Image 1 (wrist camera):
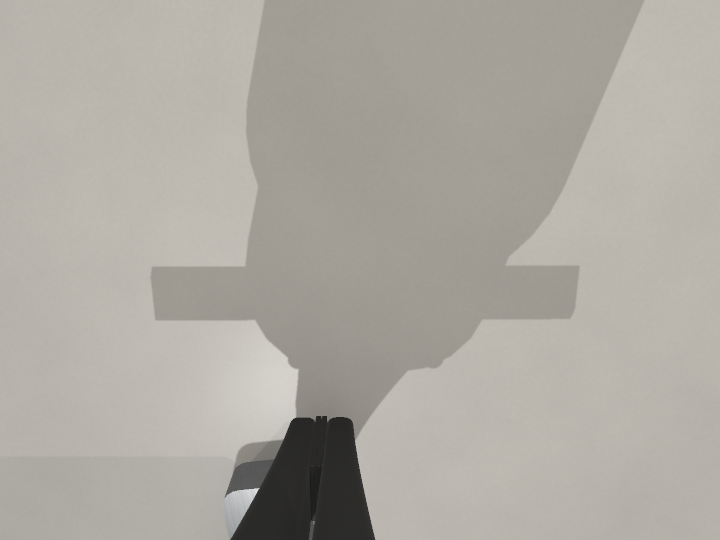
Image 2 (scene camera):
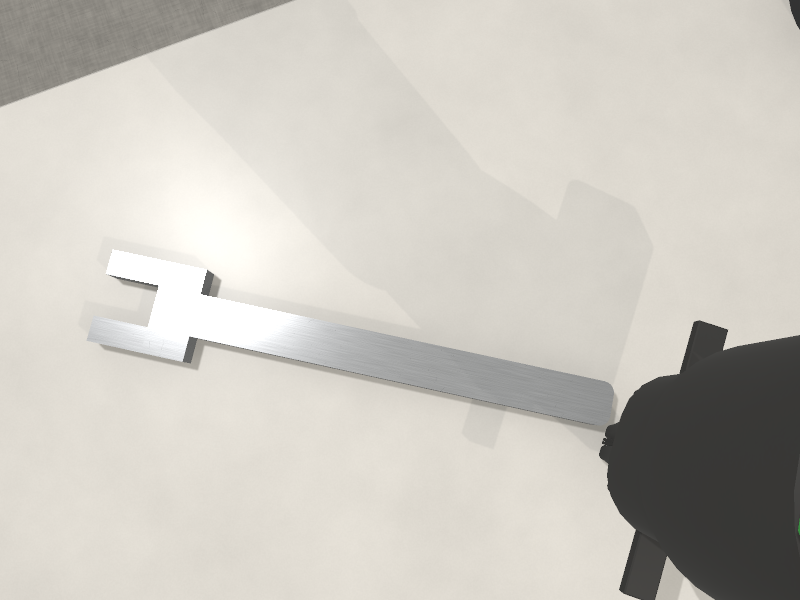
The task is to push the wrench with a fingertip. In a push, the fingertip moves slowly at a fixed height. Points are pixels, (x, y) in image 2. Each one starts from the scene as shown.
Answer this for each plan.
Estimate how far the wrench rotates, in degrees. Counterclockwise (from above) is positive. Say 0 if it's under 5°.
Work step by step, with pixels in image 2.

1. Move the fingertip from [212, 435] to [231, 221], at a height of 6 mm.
Center of mass: [328, 345]
Looking along the push, its line passes 52 mm left of the center of mass.
Pushing on the left turns it clockwise.
Answer: -27

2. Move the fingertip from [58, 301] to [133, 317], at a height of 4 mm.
Center of mass: [328, 345]
Looking along the push, its line passes 7 mm right of the center of mass.
The fingertip meets that side 45° from head-on, so it slides along it, and the force ends up near the center of mass.
Answer: 0

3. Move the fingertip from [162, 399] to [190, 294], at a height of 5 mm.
Center of mass: [328, 345]
Looking along the push, its line passes 72 mm left of the center of mass.
Pushing on the left turns it clockwise.
Answer: -16

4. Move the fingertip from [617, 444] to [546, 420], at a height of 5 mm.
Center of mass: [328, 345]
Looking along the push, its line passes 1 mm left of the center of mass.
That leaves almost no lever to turn it.
Answer: 0

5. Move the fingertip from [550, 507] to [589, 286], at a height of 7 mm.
Center of mass: [328, 345]
Looking along the push, its line passes 116 mm right of the center of mass.
Pushing on the right turns it counterclockwise.
Answer: 24

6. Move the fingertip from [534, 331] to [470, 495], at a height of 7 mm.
Center of mass: [328, 345]
Looking along the push, its line passes 88 mm left of the center of mass.
Pushing on the left turns it clockwise.
Answer: -28
